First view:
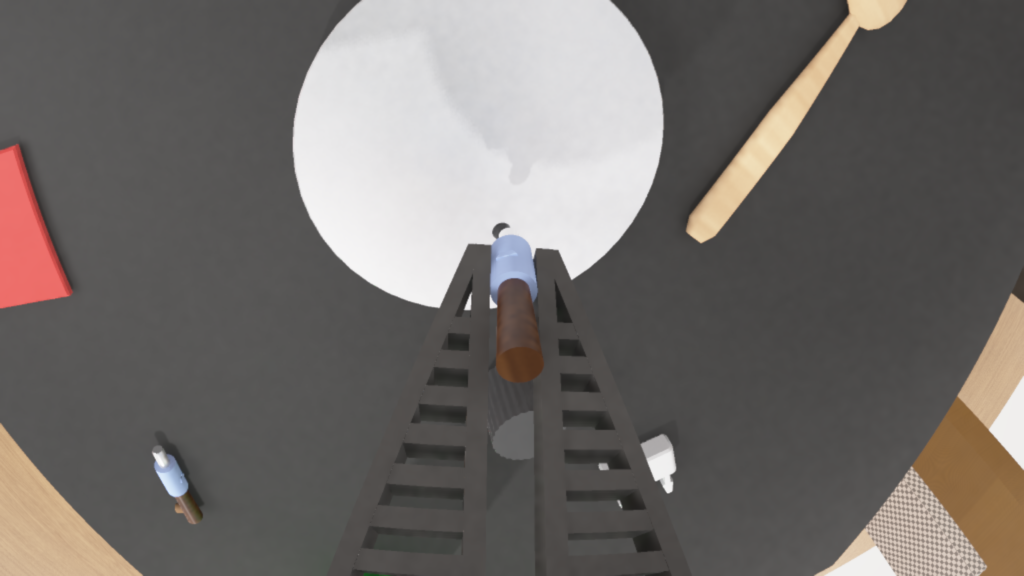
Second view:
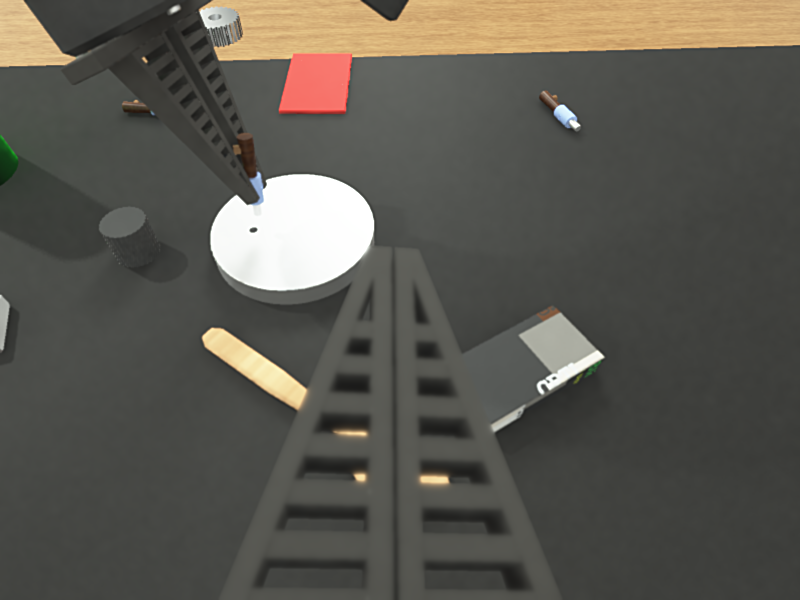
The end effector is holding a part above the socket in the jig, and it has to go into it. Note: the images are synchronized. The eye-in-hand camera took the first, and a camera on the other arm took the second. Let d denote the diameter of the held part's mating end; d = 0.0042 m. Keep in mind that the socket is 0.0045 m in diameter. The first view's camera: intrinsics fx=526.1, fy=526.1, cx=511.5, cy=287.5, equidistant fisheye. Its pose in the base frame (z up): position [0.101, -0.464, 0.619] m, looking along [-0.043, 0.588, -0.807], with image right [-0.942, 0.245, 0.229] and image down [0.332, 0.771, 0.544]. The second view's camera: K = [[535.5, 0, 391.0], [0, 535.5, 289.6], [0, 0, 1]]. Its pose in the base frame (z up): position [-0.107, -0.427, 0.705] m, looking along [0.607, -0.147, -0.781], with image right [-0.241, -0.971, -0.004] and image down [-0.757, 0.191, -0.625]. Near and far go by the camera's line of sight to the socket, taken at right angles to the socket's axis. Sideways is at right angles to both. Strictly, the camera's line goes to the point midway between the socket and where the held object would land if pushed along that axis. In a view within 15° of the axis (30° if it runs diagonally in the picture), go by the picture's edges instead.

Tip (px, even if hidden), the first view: (508, 235)
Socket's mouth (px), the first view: (501, 231)
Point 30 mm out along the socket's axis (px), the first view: (537, 308)
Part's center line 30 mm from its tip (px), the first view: (516, 324)
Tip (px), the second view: (258, 214)
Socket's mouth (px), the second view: (253, 230)
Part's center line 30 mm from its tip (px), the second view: (248, 156)
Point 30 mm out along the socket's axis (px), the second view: (239, 182)
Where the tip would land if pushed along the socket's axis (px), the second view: (262, 229)
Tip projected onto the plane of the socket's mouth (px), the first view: (498, 214)

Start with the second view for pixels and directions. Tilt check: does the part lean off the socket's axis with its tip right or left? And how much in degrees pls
Left, 5 degrees

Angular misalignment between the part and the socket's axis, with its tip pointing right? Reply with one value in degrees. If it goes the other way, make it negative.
-5

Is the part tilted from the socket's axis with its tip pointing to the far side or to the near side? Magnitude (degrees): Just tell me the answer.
Near side, 10 degrees

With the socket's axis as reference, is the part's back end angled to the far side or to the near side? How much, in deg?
Far side, 10 degrees

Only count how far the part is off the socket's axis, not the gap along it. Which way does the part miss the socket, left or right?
right

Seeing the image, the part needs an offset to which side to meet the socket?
The left
